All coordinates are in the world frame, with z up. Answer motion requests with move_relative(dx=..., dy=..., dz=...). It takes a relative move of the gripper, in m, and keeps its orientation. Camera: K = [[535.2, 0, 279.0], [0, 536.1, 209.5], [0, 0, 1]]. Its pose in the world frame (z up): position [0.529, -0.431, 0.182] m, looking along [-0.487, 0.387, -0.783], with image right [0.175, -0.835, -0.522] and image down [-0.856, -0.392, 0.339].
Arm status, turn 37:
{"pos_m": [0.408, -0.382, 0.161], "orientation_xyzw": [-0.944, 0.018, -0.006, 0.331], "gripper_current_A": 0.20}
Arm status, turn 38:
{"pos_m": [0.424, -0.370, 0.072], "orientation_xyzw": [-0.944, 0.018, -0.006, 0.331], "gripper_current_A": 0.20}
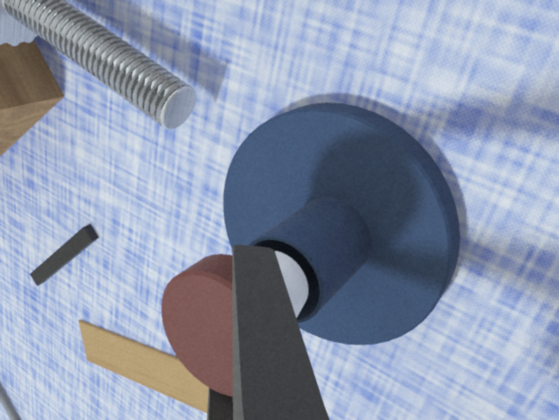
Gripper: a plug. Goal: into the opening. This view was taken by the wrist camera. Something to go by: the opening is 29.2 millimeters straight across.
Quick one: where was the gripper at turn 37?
[0.408, -0.382, 0.161]
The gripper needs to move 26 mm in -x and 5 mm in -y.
move_relative(dx=-0.026, dy=-0.005, dz=0.000)
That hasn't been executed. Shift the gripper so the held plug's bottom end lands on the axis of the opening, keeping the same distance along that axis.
move_relative(dx=0.000, dy=0.000, dz=0.000)
